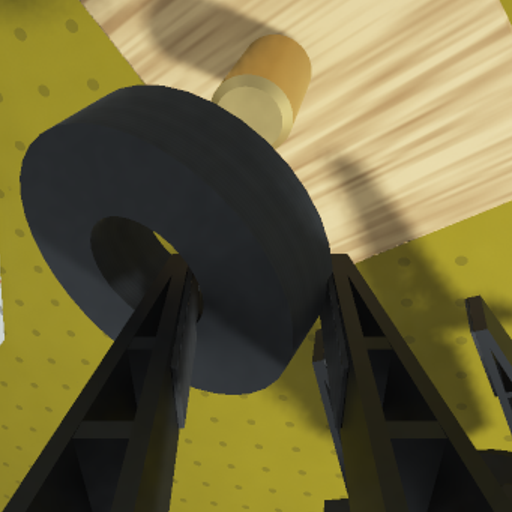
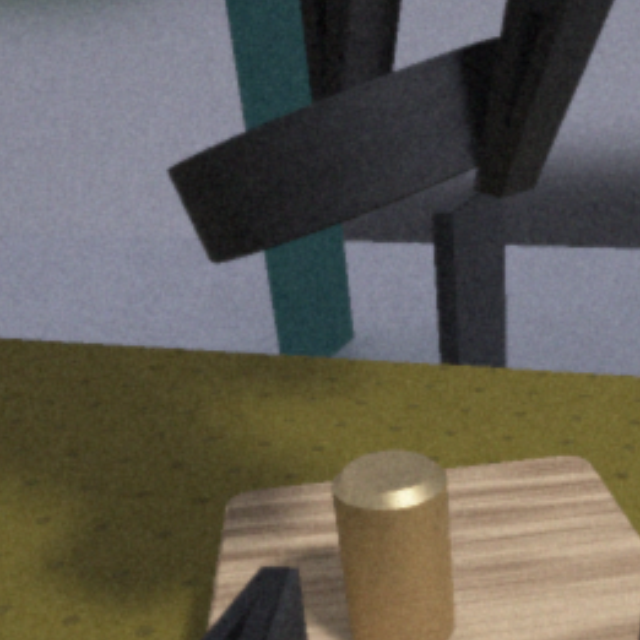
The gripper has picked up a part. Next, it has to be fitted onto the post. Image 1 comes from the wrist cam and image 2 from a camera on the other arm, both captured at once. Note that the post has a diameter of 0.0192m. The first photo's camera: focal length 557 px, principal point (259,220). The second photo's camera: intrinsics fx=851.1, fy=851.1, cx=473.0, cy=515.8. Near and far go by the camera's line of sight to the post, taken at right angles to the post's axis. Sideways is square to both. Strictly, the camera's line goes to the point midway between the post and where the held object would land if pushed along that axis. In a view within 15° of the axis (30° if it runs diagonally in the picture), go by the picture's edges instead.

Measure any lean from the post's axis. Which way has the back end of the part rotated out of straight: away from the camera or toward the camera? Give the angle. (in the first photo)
Away from the camera, 12°
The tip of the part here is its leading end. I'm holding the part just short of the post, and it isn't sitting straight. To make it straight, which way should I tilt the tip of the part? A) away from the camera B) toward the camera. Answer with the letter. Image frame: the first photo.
A
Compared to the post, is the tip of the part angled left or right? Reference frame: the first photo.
Right.
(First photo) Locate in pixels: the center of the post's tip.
(248,119)
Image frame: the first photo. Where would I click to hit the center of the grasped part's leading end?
(194,227)
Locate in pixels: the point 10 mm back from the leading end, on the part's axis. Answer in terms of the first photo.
(155,265)
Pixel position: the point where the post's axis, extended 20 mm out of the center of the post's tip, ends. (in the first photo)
(225,162)
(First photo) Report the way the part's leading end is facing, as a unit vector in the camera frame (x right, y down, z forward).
[0.50, -0.55, 0.67]
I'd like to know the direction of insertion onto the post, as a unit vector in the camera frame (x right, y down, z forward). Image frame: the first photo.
[0.21, -0.56, 0.80]
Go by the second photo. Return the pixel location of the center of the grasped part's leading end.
(371,198)
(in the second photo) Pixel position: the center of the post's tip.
(388,470)
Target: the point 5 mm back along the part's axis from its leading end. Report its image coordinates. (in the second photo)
(357,161)
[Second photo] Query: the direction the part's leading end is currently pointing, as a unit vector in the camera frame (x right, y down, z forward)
[0.34, 0.85, 0.41]
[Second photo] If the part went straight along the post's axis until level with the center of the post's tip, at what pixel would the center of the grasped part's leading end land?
(396,470)
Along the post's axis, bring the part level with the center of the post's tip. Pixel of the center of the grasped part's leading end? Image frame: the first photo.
(253,117)
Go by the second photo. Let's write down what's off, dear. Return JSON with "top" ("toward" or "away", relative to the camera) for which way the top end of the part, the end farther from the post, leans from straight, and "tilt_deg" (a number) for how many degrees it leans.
{"top": "away", "tilt_deg": 6}
